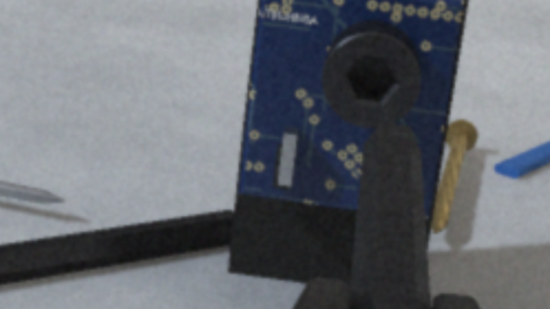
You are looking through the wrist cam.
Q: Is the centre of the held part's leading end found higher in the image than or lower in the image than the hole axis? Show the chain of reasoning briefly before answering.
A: Tip at (392, 147), hole at (371, 81)
Gap along the axis ≈ 41.0 mm
Pushed straight in, it lands at (394, 71)
Its miss has a component of 10.0 px toward the top of the picture
Scale that way ≈ 5.88 px/mm
Offset = 10.0 / 5.88 = 1.7 mm
Answer: Higher

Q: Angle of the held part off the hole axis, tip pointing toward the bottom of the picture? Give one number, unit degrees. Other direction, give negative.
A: 2

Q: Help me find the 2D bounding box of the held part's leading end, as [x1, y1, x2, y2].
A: [369, 125, 415, 168]

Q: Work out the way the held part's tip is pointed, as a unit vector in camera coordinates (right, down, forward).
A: [-0.03, -0.27, 0.96]

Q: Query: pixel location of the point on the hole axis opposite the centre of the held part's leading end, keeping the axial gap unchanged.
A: (363, 159)
